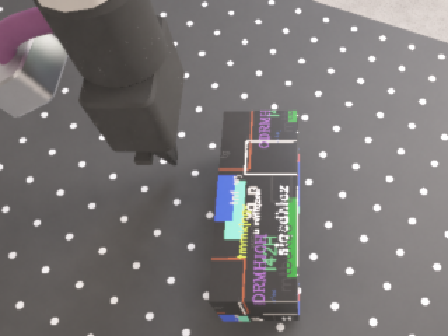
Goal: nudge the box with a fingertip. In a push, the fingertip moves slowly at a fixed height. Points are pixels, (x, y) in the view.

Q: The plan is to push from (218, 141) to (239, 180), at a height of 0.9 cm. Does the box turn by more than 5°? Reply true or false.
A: true
